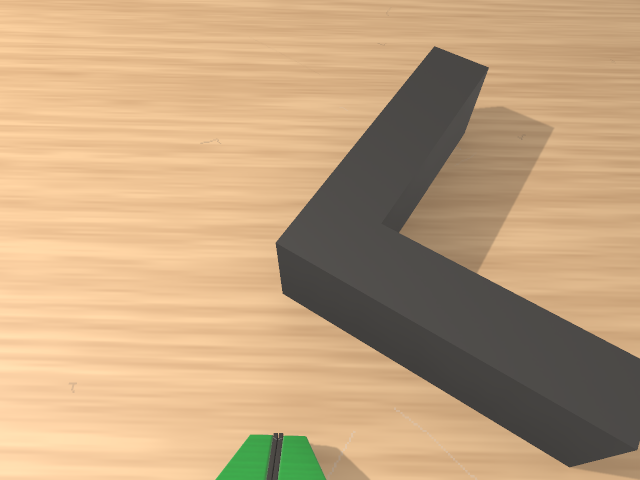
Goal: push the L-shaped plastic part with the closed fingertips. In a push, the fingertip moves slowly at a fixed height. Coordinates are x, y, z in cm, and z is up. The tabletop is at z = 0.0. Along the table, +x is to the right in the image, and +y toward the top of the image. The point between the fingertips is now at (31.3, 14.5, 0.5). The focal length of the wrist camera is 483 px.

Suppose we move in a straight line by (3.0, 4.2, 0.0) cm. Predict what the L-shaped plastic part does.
It slides along with almost no turn.

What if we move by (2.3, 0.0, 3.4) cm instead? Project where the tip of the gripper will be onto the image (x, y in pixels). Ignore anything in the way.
(385, 418)
